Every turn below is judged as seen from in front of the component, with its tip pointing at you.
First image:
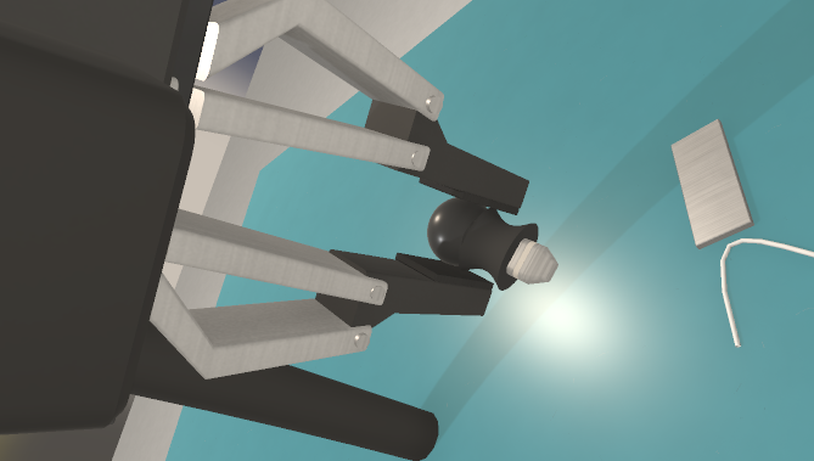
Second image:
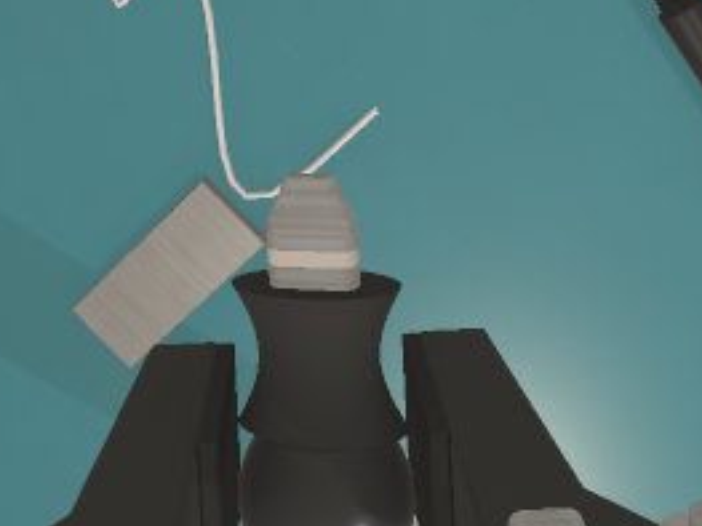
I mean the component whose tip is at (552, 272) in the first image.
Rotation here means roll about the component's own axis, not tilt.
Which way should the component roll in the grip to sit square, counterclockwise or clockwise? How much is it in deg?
14° counterclockwise
